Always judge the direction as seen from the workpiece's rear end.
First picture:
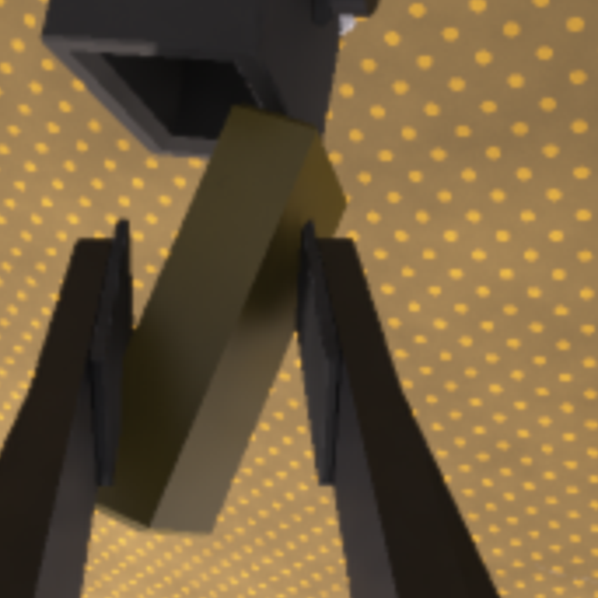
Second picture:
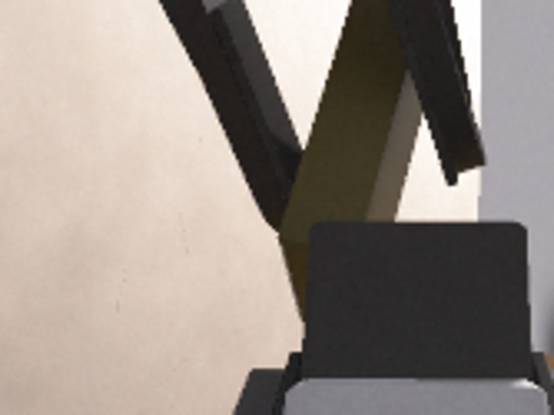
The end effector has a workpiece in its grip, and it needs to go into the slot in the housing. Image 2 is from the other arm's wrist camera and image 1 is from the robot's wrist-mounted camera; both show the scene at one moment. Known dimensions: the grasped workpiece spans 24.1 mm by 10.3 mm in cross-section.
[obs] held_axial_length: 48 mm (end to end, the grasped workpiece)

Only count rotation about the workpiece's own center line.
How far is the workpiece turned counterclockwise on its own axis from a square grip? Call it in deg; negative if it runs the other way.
16
